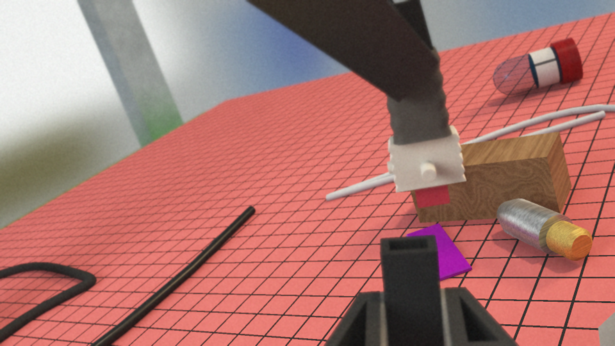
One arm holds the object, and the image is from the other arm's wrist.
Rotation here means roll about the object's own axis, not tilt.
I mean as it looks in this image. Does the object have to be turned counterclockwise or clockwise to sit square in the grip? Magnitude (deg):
0.0°

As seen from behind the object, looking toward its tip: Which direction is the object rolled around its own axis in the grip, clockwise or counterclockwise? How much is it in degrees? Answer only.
0.0°

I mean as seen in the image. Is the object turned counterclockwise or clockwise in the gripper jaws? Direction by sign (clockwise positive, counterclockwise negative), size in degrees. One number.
0.0
